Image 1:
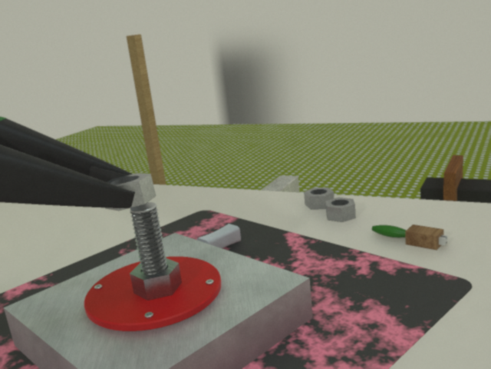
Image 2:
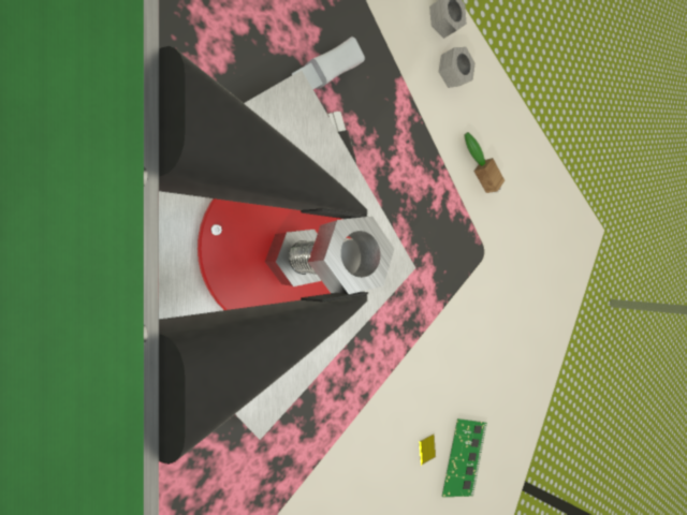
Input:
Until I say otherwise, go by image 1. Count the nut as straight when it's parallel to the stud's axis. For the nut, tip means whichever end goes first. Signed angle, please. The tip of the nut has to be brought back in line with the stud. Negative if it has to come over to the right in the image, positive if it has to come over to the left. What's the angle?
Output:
4°
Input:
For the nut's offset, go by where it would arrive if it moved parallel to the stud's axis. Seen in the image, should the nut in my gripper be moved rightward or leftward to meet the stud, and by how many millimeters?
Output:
Rightward, 7.9 mm
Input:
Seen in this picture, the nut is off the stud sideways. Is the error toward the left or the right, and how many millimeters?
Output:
Toward the left, 7.9 mm
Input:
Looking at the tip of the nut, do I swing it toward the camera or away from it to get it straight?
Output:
Away
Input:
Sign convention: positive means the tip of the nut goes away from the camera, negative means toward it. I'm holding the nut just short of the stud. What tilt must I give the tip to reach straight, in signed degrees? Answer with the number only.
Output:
4
